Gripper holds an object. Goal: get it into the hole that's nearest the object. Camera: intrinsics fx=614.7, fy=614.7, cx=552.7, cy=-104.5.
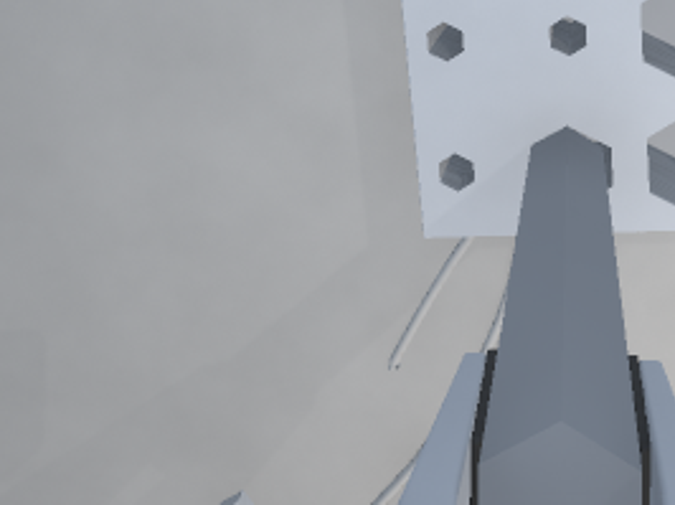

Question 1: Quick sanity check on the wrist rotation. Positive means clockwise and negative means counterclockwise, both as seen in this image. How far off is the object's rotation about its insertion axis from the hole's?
5°
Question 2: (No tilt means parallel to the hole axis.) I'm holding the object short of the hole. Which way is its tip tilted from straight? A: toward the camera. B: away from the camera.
B
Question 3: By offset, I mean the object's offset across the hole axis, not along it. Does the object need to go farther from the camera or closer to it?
Farther from the camera, by 2.3 mm.
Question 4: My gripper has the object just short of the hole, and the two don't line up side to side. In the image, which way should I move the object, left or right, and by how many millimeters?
Right, 3.7 mm
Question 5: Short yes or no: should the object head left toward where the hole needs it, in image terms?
No
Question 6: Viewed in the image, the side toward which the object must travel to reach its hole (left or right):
Right
